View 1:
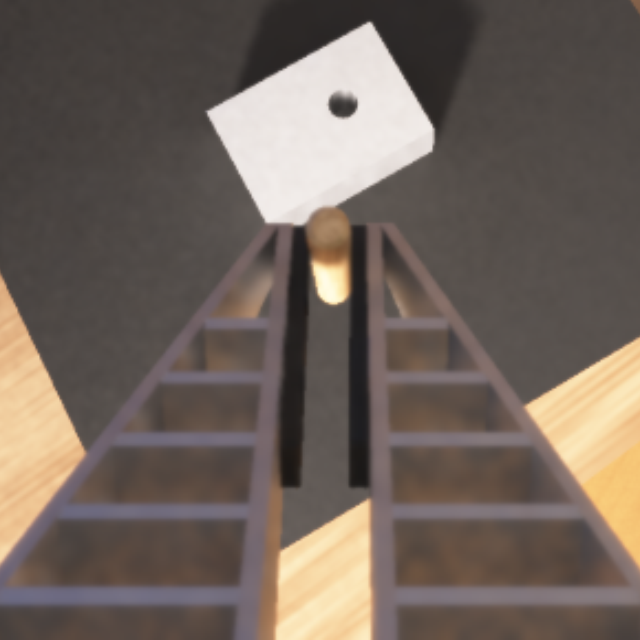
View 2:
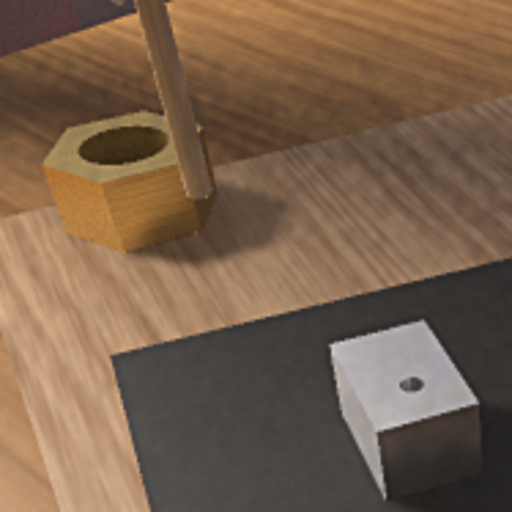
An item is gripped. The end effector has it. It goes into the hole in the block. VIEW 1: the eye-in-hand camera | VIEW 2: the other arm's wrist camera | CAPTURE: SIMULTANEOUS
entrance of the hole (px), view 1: (343, 103)
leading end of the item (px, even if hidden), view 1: (333, 287)
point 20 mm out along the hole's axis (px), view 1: (336, 74)
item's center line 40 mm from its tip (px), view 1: (329, 241)
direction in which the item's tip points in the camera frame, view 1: [0.00, 0.32, 0.95]
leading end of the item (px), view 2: (200, 195)
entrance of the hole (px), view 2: (411, 384)
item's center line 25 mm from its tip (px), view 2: (159, 40)
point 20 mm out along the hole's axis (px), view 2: (402, 295)
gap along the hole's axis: 38 mm
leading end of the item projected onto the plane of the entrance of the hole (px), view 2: (247, 378)
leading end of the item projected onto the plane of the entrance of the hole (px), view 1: (347, 312)

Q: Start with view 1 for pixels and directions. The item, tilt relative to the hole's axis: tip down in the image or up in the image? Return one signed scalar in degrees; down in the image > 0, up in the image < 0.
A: 1

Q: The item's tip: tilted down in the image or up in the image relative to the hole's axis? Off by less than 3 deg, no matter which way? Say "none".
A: none

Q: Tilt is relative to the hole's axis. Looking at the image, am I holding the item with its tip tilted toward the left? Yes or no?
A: Yes

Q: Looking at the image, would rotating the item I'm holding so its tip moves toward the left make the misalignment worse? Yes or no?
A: Yes

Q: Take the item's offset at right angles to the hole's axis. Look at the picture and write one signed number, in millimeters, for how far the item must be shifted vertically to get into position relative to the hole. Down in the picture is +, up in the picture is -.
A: -33 mm

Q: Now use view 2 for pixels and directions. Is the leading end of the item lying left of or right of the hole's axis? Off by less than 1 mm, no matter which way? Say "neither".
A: left

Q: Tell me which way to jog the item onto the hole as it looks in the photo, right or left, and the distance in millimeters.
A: Right, 31 millimeters
